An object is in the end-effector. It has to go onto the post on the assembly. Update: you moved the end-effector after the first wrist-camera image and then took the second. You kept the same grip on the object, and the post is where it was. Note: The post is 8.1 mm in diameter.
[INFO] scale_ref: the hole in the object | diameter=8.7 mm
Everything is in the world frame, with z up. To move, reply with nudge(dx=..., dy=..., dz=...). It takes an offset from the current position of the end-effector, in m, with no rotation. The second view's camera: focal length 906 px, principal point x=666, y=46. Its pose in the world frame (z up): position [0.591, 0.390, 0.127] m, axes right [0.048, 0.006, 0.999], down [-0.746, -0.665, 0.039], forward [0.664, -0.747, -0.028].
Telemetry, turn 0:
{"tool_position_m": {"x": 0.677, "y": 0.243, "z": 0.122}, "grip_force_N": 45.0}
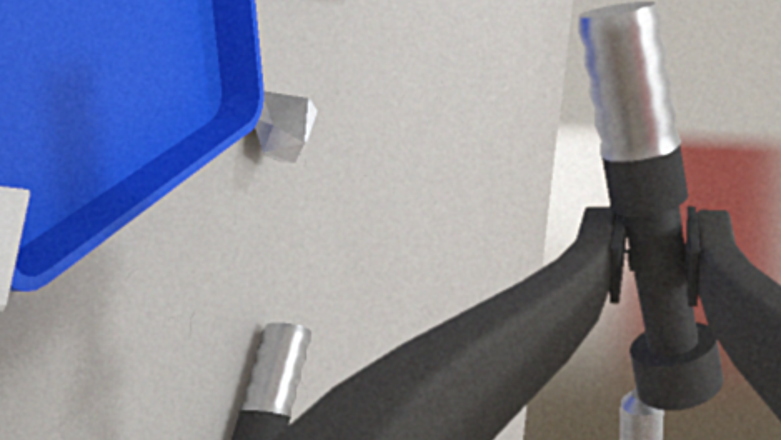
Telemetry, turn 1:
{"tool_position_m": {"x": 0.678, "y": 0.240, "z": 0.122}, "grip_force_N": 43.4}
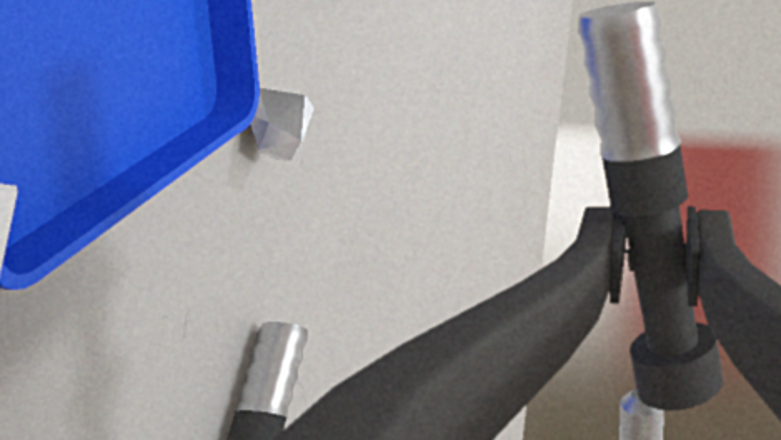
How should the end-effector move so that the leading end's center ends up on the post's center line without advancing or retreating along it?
nudge(dx=0.000, dy=0.000, dz=-0.007)
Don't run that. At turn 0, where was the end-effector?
{"x": 0.677, "y": 0.243, "z": 0.122}
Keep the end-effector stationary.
nudge(dx=0.000, dy=0.000, dz=0.000)
